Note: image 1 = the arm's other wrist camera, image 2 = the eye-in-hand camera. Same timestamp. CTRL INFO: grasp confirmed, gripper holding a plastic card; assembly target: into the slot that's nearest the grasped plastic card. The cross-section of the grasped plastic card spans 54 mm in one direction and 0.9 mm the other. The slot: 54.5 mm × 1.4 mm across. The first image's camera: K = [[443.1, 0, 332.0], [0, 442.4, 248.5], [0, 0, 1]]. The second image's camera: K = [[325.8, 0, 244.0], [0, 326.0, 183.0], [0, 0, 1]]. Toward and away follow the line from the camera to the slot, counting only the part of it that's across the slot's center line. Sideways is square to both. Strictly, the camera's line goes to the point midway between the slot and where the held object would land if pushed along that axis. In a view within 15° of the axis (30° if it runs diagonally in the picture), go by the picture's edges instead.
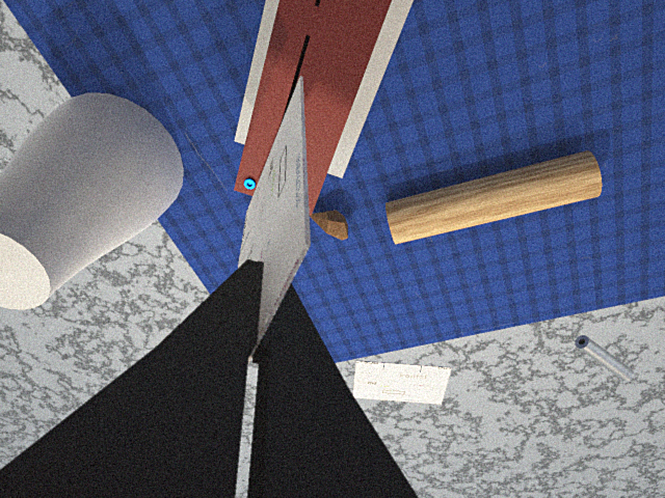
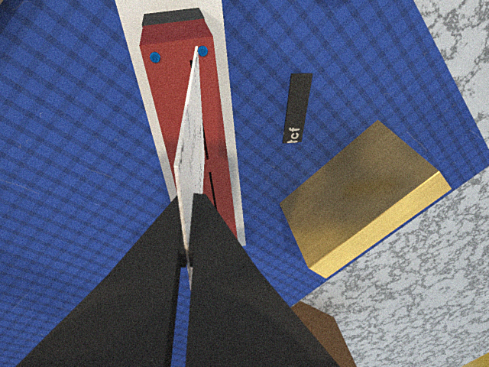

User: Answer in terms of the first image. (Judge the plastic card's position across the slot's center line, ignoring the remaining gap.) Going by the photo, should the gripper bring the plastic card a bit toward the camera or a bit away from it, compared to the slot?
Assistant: A bit toward the camera, 9 mm.

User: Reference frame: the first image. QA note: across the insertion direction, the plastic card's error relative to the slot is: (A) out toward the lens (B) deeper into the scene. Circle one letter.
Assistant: B

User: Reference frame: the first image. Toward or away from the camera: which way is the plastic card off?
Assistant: Away from the camera

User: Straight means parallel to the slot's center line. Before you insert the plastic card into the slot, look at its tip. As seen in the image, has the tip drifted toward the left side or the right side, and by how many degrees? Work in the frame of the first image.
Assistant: The left side, 8 degrees

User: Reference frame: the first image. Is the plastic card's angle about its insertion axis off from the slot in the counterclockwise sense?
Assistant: No.
